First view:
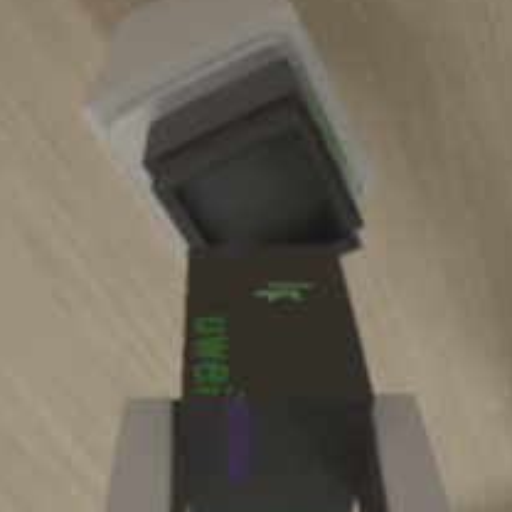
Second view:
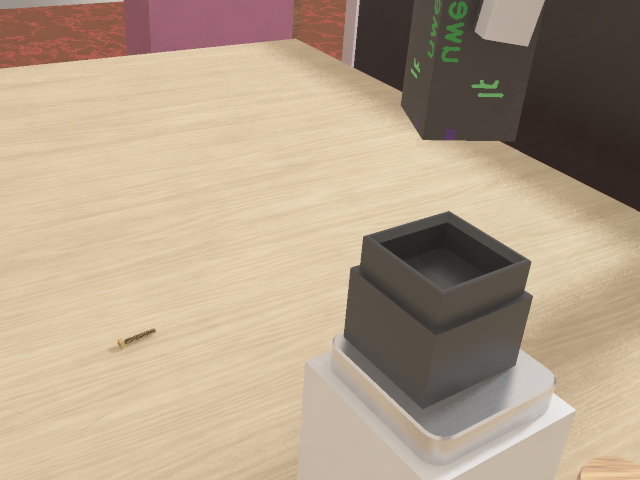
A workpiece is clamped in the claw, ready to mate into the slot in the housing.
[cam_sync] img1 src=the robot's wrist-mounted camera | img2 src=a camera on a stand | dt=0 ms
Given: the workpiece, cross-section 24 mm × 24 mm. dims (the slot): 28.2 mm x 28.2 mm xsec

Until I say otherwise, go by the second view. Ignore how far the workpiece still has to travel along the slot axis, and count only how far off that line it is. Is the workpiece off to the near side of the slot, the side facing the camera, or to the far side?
near

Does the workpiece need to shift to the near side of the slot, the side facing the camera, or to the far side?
far

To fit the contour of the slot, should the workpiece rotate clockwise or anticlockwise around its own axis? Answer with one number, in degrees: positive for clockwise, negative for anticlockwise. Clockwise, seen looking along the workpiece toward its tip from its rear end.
-27

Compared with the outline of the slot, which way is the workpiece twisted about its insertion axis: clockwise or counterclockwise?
It's twisted clockwise.

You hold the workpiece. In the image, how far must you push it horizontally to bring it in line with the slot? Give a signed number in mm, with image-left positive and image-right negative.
-3.3 mm

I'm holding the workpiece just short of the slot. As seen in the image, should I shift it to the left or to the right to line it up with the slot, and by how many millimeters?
To the right, 3.3 mm
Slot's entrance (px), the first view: x=260, y=218
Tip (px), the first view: x=261, y=305
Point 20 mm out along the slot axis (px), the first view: x=266, y=266
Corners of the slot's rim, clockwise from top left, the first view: x=171, y=194, x=292, y=138, x=344, y=243, x=232, y=290
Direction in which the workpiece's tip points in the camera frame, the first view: [0.00, -0.71, 0.70]
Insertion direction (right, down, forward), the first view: [0.00, -0.71, 0.71]
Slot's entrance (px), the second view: x=446, y=247
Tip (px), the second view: x=455, y=122
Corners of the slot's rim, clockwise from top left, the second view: x=378, y=237, x=448, y=216, x=515, y=257, x=443, y=284
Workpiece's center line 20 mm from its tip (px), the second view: x=468, y=47
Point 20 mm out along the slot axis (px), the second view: x=457, y=186
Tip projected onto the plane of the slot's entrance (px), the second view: x=433, y=251
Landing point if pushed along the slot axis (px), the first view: x=250, y=200
